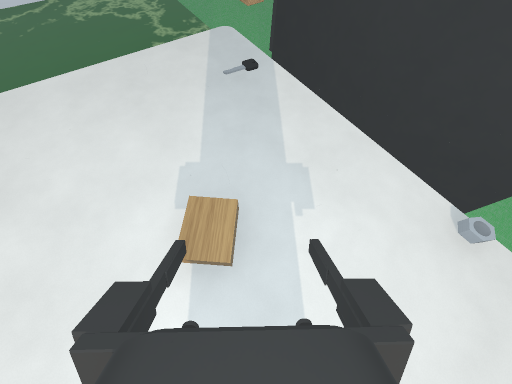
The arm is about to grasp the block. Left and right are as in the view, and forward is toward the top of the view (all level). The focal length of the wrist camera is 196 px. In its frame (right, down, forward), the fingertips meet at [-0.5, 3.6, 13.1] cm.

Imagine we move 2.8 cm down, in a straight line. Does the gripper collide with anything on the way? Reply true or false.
true
